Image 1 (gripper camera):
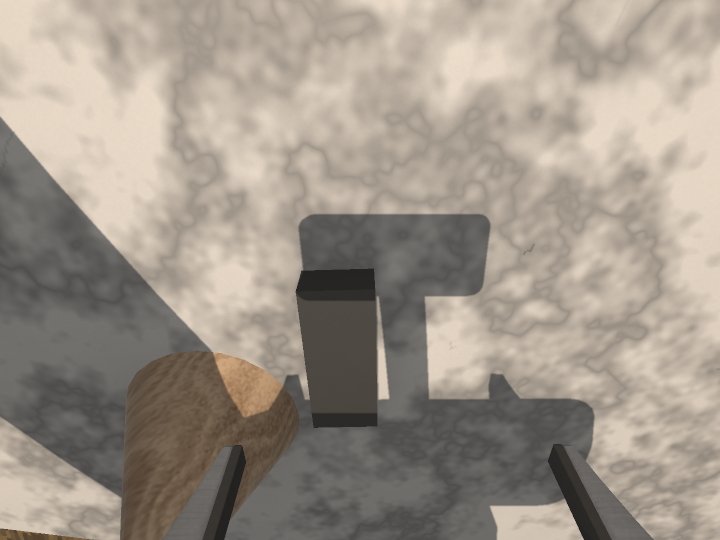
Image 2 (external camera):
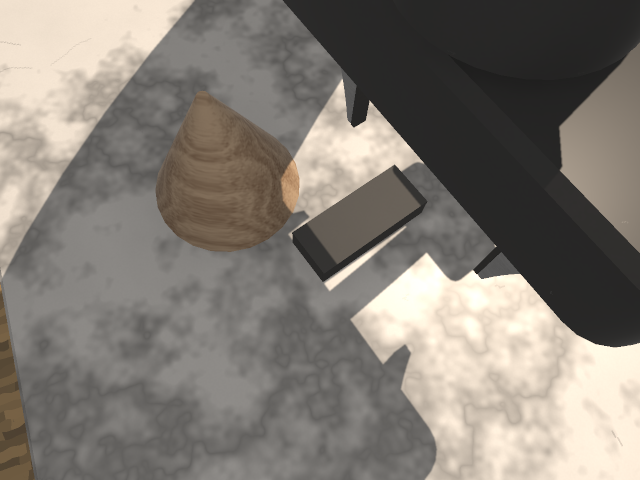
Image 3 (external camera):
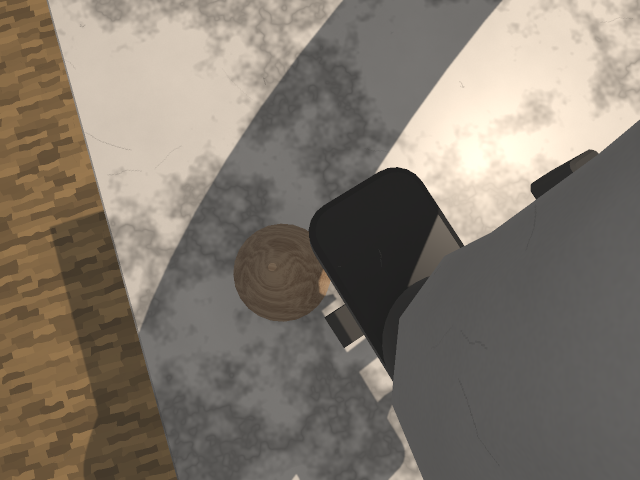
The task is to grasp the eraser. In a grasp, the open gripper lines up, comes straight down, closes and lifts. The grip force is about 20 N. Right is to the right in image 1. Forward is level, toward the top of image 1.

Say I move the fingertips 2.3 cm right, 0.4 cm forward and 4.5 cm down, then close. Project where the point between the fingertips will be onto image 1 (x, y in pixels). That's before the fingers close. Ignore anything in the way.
(457, 319)

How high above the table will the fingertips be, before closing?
0.5 cm

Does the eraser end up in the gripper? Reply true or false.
false

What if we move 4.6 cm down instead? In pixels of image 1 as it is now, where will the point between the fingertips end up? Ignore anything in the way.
(385, 328)

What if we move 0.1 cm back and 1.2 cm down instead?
(392, 415)

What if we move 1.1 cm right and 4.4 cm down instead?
(420, 332)

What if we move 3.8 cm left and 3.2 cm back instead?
(249, 529)
